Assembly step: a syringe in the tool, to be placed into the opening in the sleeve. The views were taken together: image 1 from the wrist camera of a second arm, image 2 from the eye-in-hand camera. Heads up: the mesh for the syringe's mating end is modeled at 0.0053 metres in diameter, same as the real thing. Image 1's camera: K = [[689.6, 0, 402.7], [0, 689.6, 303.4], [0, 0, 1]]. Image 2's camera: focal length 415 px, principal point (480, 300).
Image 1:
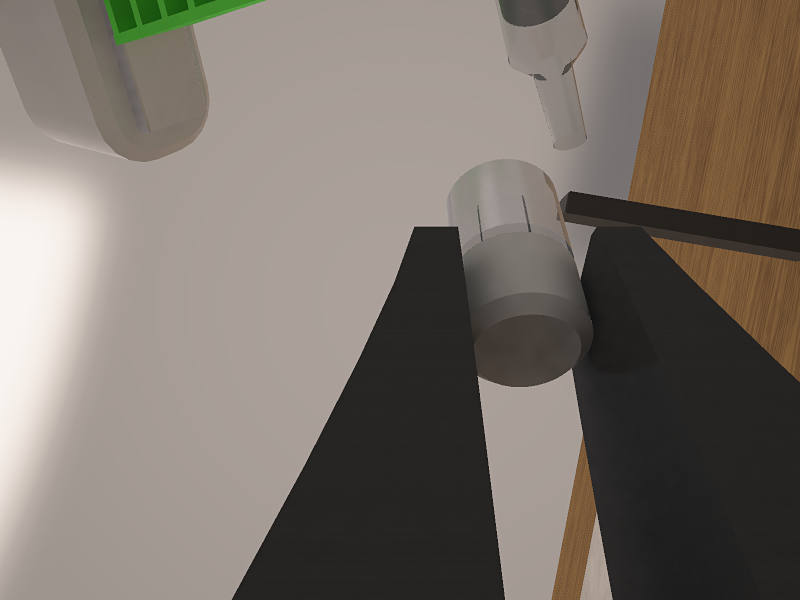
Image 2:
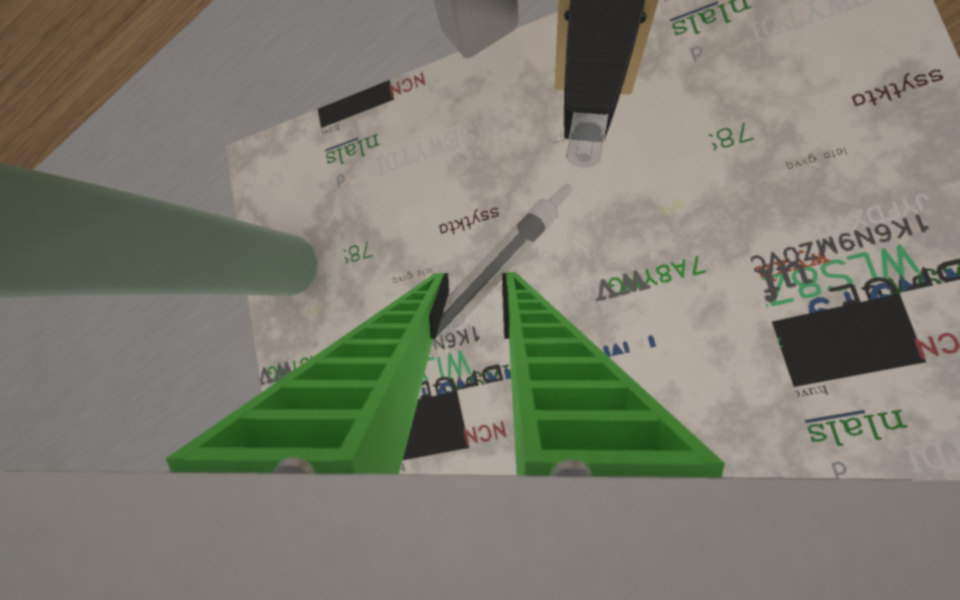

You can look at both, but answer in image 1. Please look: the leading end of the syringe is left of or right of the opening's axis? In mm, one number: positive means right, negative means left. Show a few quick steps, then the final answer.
Tip at (569, 141), opening at (501, 206)
Gap along the axis ≈ 8.4 mm
Pushed straight in, it lands at (582, 179)
Its miss has a component of 85.1 px right
Scale that way ≈ 8.49 px/mm
Offset = 85.1 / 8.49 = 10.0 mm
So: +10.0

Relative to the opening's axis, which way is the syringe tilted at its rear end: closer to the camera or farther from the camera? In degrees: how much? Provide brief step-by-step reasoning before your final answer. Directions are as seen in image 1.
Tip at (569, 141)
20 mm back along its center line: (538, 12)
If it were straight, that would be at (546, 70)
The difference has a component of 65.5 px closer to the camera
At about 6.65 px/mm, that's 65.5 / 6.65 = 9.8 mm
Its rear end leans asin(9.8 / 20) = 29° that way, so its tip points farther from the camera
So: Closer, 29°

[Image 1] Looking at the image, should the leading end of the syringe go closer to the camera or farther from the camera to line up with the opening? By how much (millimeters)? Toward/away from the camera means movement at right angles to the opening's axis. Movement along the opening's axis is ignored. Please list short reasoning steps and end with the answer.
Image 1: tip at (569, 141), opening at (501, 206)
Image 2: tip at (568, 187), opening at (583, 157)
Let g be the gap along the axis, d the offset away from image 1's camera, and s the offset to the right in image 1
s ≈ 10.0 mm
In image 1 it looks 6.5 mm out along the axis: 0.6 g - 0.79 d + 0.08 s = 6.5
In image 2 it looks 12.1 mm out along the axis: 0.83 g + 0.18 d + 0.53 s = 12.1
Solving: g = 8.4 mm, d = -0.9 mm
So: Farther, 0.9 mm

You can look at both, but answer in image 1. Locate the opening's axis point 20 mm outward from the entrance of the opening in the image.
(487, 123)

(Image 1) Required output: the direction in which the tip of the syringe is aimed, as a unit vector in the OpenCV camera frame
[0.14, 0.95, -0.29]

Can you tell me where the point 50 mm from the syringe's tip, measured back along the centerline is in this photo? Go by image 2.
(490, 271)

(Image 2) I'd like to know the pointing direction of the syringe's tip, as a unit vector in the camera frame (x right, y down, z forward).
[0.65, -0.71, 0.26]

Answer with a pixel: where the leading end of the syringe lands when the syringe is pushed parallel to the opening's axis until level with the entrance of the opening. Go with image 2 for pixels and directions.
(571, 169)
